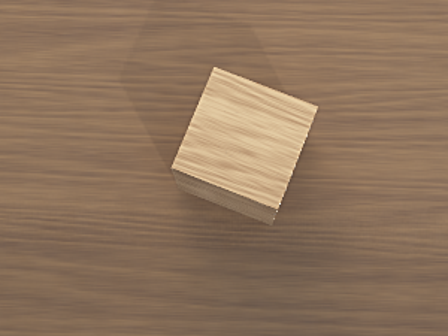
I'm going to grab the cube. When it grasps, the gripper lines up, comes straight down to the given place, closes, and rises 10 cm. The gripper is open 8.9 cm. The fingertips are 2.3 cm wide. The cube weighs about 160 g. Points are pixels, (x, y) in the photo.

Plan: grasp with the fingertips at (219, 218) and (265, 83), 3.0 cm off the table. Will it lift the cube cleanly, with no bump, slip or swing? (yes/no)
yes
